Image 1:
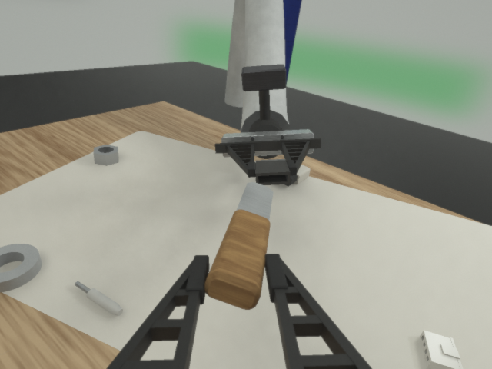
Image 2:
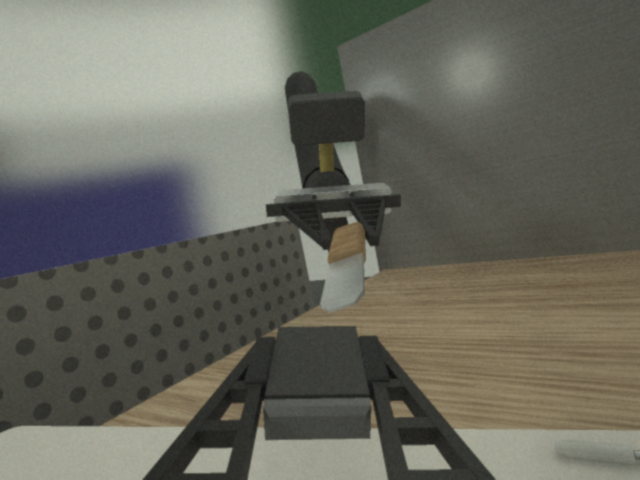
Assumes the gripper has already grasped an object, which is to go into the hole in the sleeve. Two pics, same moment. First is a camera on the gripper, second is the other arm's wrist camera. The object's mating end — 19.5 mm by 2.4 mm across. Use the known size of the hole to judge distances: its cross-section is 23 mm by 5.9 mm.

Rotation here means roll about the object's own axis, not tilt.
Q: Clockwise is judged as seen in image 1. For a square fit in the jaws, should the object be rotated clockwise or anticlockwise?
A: Anticlockwise

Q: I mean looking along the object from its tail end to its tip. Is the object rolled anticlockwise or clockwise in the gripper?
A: Clockwise

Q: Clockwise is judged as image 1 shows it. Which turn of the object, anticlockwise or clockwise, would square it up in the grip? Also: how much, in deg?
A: 18.2° anticlockwise
